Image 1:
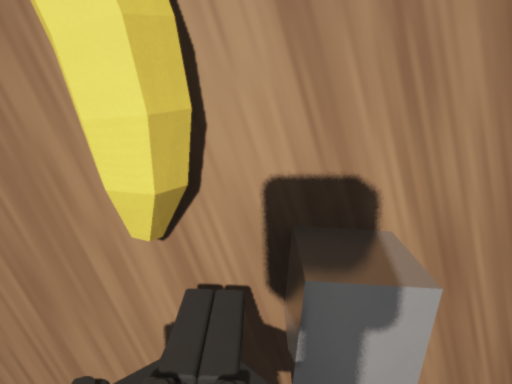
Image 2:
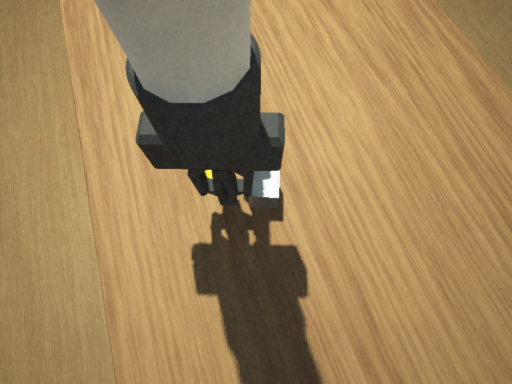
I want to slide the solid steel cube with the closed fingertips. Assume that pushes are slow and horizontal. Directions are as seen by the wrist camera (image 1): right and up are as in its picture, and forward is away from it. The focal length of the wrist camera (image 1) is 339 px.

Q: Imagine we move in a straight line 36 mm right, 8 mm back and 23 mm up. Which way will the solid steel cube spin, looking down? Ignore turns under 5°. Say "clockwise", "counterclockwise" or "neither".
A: clockwise

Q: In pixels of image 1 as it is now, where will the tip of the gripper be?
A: (337, 240)

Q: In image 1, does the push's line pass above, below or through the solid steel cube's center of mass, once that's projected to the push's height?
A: Above it
